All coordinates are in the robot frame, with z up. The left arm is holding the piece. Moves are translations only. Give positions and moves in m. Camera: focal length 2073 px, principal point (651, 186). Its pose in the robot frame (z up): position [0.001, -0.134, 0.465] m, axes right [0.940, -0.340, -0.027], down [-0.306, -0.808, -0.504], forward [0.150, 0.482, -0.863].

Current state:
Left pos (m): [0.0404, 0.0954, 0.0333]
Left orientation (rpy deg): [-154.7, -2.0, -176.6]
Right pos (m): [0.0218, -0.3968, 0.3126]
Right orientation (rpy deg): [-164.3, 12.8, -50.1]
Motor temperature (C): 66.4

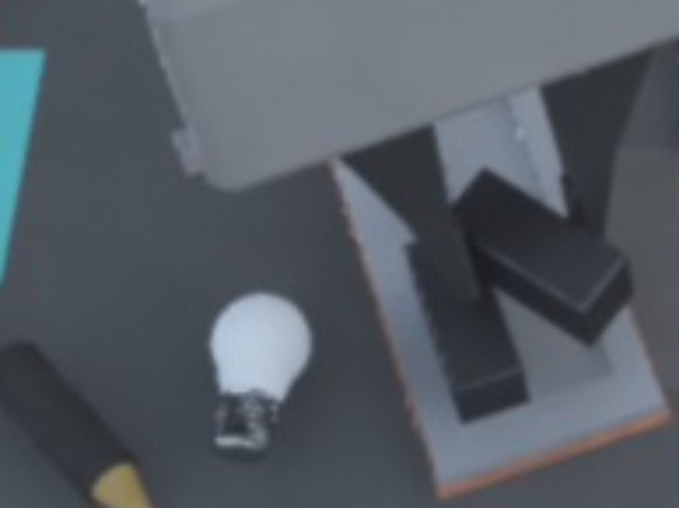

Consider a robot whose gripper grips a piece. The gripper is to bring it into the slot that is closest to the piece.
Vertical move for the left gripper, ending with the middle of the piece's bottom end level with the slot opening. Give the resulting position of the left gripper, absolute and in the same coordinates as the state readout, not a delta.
[0.0404, 0.0954, 0.0135]
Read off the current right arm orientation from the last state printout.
[-164.3, 12.8, -50.1]
